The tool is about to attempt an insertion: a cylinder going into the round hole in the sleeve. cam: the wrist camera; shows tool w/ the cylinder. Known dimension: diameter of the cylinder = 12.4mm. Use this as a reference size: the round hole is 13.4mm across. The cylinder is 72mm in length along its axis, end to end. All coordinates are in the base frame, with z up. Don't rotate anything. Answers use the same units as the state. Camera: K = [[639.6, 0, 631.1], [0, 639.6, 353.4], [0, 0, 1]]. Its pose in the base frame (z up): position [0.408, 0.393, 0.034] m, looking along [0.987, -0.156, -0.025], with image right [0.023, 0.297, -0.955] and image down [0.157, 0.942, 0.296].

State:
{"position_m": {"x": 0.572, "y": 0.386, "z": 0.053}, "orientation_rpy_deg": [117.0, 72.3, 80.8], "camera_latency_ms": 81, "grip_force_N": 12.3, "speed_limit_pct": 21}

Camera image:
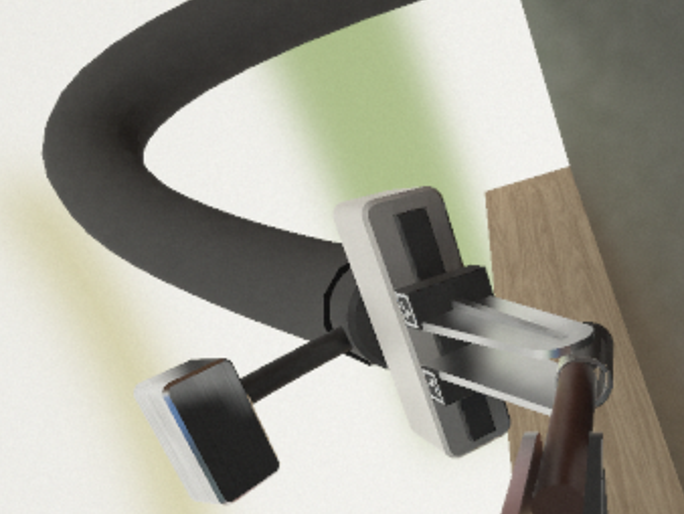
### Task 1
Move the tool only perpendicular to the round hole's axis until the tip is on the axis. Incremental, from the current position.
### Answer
{"x": 0.001, "y": 0.002, "z": -0.001}
